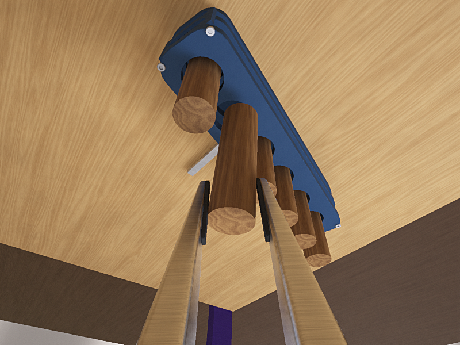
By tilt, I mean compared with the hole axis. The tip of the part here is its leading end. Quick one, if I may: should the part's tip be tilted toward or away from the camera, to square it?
Away

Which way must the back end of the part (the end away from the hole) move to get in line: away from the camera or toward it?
Toward it

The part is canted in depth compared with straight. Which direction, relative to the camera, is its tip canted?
Toward the camera

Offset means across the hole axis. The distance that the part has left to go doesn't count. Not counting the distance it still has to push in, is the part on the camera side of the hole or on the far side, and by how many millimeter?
On the camera side, 7.7 mm.

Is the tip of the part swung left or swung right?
It's swung right.

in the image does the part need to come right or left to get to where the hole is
left
